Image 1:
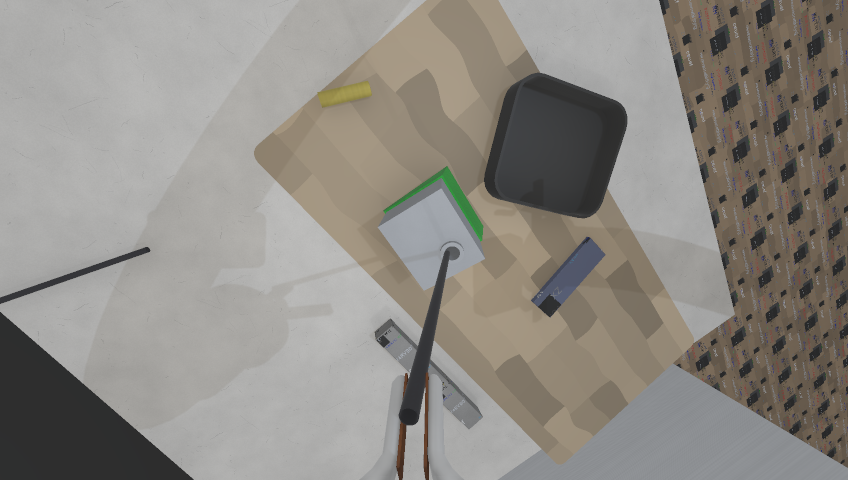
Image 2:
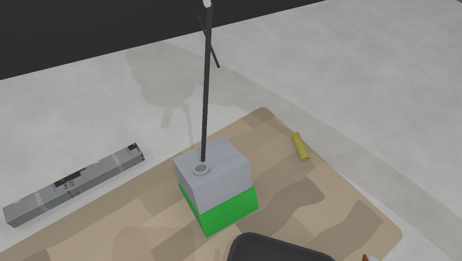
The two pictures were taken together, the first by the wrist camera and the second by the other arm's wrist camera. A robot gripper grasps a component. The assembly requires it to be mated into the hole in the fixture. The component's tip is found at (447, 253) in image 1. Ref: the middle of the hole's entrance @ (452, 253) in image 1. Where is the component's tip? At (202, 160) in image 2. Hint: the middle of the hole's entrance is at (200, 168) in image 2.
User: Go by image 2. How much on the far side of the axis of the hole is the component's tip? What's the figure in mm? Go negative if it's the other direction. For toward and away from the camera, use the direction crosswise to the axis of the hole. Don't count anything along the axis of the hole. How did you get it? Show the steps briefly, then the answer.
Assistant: Image 2: leading end at (202, 160), hole at (200, 168)
Image 1: leading end at (447, 253), hole at (452, 253)
Let g be the gap along the axis, d the offset away from image 2's camera, and s the offset to the right in image 2
s ≈ 3.8 mm
In image 2 it looks 6.5 mm out along the axis: 0.75 g + 0.66 d - 0.01 s = 6.5
In image 1 it looks -3.6 mm across the axis (right is positive): -0.98 d - 0.19 s = -3.6
Solving: g = 6.1 mm, d = 2.9 mm
So: 2.9
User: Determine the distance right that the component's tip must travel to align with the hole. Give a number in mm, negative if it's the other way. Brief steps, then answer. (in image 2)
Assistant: Leading end at (202, 160), hole at (200, 168)
Gap along the axis ≈ 6.2 mm
Pushed straight in, it lands at (204, 165)
Its miss has a component of 3.9 px right
Scale that way ≈ 1.02 px/mm
Offset = 3.9 / 1.02 = 3.8 mm
So: -3.8
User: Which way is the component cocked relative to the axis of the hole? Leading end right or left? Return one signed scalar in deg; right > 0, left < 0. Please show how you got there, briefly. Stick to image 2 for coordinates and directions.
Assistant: Leading end at (202, 160)
50 mm back along its center line: (204, 116)
If it were straight, that would be at (192, 118)
The difference has a component of 12.6 px right
At about 1.14 px/mm, that's 12.6 / 1.14 = 11.1 mm
Its rear end leans asin(11.1 / 50) = 13° that way, so its leading end points left
So: -13
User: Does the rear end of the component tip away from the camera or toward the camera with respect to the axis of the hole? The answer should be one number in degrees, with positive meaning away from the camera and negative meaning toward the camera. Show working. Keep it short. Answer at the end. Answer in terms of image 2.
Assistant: Leading end at (202, 160)
50 mm back along its center line: (204, 116)
If it were straight, that would be at (192, 118)
The difference has a component of 0.2 px away from the camera
At about 0.59 px/mm, that's 0.2 / 0.59 = 0.3 mm
Its rear end leans asin(0.3 / 50) = 0° that way
So: 0
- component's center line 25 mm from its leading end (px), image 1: (445, 262)
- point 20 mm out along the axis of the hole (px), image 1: (453, 266)
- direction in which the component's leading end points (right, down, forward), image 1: [0.13, -0.18, 0.98]
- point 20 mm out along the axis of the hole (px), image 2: (196, 152)
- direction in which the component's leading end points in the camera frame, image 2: [-0.09, 0.84, 0.53]
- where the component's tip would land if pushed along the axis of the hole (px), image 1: (447, 249)
